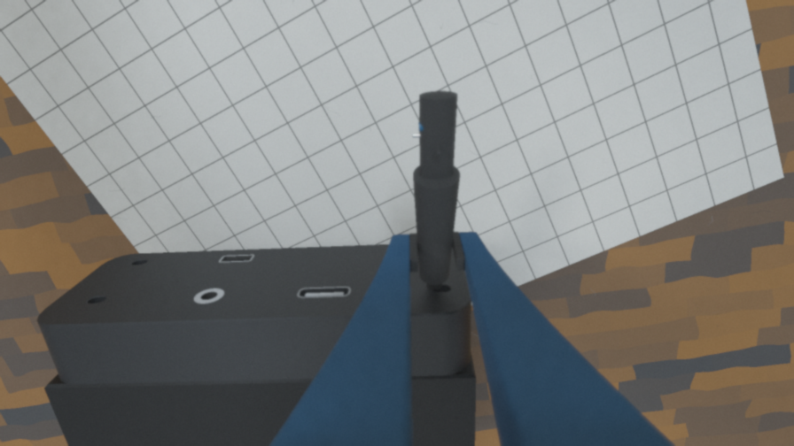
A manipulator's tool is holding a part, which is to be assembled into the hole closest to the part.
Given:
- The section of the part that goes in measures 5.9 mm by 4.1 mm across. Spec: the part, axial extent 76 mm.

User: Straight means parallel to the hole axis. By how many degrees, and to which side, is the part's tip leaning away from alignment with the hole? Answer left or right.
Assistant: 2 degrees, left
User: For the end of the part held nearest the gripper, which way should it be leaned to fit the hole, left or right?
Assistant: left
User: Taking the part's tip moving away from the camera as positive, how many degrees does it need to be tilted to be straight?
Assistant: -21°
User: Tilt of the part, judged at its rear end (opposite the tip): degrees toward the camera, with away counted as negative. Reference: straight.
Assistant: 21°
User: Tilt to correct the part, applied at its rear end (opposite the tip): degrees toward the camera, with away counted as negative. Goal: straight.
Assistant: -21°
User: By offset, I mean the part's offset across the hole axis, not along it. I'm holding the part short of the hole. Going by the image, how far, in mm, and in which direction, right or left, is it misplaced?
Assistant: 3 mm, left
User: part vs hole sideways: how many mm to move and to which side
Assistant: 3 mm, right
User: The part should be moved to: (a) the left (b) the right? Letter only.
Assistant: b
